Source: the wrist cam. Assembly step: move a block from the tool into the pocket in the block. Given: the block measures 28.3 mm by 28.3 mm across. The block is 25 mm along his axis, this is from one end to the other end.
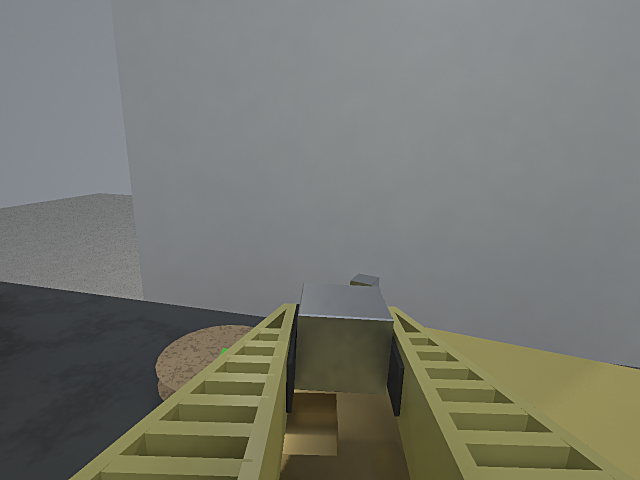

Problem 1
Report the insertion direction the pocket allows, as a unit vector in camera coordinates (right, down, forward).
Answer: [-0.03, 0.97, 0.26]

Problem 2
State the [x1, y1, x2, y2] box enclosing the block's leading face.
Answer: [295, 344, 384, 394]

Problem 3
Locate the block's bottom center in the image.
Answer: (338, 366)

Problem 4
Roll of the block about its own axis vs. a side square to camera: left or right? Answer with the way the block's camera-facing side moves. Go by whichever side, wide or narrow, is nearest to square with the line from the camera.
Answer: right

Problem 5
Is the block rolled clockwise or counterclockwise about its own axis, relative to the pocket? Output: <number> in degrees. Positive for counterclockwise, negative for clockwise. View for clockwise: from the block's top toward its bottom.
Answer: 0.0

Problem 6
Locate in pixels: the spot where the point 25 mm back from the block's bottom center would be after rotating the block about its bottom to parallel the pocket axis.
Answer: (341, 300)

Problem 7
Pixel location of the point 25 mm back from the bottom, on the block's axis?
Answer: (343, 299)

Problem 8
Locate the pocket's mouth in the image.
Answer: (296, 420)

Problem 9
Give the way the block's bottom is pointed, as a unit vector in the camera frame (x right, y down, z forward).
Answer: [-0.06, 0.97, 0.22]

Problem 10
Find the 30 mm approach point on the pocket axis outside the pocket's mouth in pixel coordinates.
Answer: (297, 345)

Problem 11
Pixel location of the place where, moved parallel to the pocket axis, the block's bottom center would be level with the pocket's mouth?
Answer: (336, 416)

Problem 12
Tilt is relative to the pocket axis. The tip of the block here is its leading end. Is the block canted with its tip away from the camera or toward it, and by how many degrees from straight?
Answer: Tip toward the camera, 2.4°

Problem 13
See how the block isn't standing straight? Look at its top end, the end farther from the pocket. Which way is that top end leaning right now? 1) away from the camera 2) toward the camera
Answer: 1

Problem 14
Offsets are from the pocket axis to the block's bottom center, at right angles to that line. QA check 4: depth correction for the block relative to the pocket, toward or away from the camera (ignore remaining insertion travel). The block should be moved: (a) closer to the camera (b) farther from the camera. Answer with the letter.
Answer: a

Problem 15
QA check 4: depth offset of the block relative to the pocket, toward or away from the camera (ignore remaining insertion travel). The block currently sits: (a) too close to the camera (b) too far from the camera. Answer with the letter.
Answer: b

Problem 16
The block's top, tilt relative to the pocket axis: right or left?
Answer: right
